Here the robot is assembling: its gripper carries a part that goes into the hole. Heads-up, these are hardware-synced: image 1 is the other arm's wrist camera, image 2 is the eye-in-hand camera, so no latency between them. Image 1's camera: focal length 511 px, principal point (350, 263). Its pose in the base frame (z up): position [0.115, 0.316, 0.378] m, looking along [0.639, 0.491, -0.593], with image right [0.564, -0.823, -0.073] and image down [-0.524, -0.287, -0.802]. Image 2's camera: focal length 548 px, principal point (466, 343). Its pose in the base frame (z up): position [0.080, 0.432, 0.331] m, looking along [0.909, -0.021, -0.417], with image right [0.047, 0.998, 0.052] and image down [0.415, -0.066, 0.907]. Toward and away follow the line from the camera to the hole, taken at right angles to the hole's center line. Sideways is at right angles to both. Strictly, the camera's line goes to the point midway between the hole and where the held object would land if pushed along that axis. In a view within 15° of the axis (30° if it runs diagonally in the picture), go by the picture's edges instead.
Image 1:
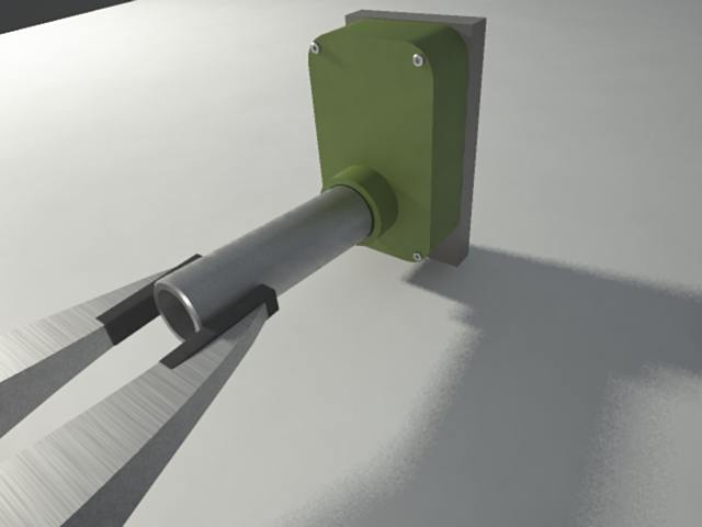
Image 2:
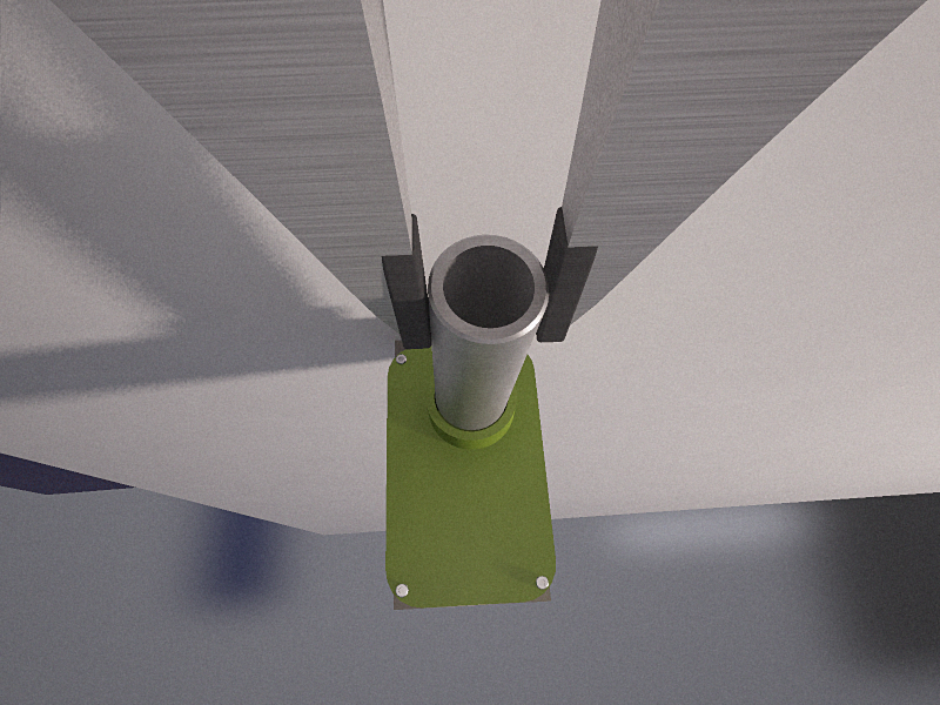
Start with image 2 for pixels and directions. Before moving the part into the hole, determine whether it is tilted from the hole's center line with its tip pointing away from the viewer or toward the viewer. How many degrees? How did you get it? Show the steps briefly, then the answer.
If it were straight, the part would be seen about 19° from end-on
It's seen about 15° from end-on
Its tail end leans 19 - 15 = 4° toward the viewer, so its tip points away from the viewer
Final answer: away, 4°
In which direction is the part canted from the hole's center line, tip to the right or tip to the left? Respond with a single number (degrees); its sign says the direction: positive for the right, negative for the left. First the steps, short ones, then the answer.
Tip at (471, 394)
50 mm back along its center line: (479, 344)
If it were straight, that would be at (472, 332)
The difference has a component of 7.5 px to the right
At about 3.74 px/mm, that's 7.5 / 3.74 = 2.0 mm
Its tail end leans asin(2.0 / 50) = 2° that way, so its tip points to the left
Final answer: -2
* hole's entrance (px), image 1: (349, 212)
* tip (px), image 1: (347, 214)
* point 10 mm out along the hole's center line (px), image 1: (334, 223)
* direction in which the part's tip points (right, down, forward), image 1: [0.63, -0.44, 0.64]
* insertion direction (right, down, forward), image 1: [0.60, -0.51, 0.62]
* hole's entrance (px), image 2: (471, 395)
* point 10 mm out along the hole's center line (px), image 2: (471, 385)
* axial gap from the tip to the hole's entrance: 1.2 mm
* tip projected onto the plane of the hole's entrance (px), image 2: (471, 395)
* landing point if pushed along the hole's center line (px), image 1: (349, 212)
